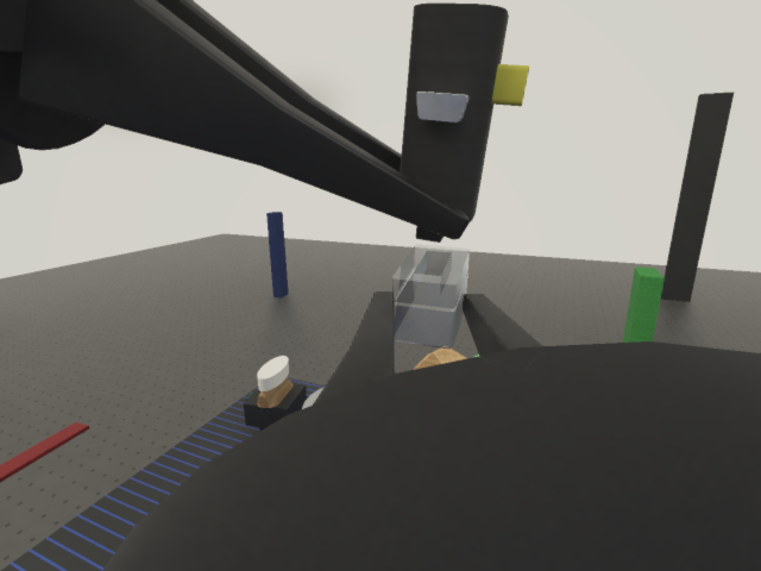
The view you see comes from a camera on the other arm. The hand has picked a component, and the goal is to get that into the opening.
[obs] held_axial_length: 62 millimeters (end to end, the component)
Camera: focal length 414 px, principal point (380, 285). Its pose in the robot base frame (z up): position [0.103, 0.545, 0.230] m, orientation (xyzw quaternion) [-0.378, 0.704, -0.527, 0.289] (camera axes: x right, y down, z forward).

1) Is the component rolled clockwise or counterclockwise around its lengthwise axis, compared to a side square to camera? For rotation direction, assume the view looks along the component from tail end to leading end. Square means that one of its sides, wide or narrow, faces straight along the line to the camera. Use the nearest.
Clockwise
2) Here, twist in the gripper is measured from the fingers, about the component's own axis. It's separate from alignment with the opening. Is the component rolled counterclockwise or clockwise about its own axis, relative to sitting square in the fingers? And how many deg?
Clockwise, 16 degrees
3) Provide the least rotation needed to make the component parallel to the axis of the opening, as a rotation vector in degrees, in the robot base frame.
[-4, 3, -1]
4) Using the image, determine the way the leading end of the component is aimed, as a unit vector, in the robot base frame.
[0.18, -0.03, -0.98]
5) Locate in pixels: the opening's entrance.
(433, 262)
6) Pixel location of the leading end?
(434, 232)
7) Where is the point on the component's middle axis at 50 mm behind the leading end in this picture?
(455, 61)
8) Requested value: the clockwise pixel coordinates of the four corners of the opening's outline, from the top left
(427, 250), (451, 252), (441, 276), (413, 273)
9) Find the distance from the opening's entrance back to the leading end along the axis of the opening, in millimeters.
10.8 mm
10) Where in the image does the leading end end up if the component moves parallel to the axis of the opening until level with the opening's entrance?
(433, 262)
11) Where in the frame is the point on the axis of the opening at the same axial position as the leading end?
(434, 232)
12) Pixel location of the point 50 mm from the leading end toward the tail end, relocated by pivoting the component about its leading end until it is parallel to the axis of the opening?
(438, 61)
